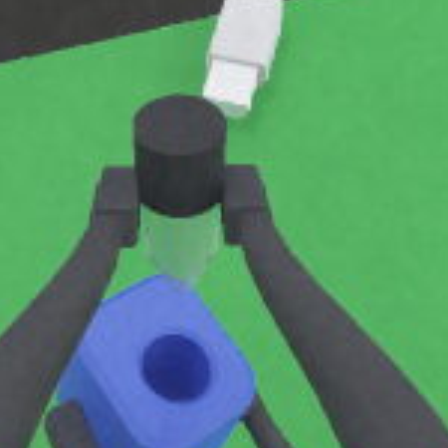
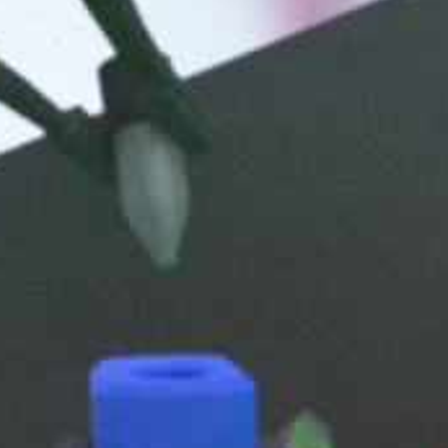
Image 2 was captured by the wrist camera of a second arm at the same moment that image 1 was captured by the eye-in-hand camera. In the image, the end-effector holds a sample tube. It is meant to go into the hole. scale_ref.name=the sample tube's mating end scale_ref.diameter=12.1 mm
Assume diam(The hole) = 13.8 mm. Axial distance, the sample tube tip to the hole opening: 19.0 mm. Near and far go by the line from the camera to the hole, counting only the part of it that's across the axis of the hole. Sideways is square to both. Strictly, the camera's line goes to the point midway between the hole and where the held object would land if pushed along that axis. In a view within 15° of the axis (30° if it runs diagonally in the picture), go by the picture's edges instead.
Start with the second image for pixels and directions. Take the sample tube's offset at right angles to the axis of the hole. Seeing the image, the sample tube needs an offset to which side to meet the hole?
The right

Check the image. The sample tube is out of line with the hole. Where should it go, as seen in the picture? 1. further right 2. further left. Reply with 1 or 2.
1

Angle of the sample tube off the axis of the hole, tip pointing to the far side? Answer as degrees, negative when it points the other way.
-13.7

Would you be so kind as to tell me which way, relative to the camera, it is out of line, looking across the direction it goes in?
Away from the camera

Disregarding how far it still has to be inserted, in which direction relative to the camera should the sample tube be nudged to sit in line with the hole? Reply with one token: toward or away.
toward

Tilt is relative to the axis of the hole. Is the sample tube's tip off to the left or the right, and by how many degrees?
The right, 8.1°

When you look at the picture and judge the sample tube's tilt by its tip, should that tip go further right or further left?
The tip should go further left.
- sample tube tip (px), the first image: [181, 287]
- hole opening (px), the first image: [177, 364]
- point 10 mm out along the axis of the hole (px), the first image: [190, 338]
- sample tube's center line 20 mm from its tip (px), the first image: [180, 208]
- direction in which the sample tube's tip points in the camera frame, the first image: [0.01, 0.81, 0.59]
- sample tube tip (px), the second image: [165, 264]
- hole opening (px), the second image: [172, 370]
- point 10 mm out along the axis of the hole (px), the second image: [171, 316]
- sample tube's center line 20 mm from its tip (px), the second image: [149, 161]
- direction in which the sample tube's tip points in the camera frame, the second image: [0.16, 0.98, -0.08]
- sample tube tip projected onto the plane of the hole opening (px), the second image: [167, 365]
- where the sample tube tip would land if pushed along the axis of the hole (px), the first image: [159, 339]

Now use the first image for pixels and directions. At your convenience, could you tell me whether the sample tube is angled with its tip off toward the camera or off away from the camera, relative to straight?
Toward

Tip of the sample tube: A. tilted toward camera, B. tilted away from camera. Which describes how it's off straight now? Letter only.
A
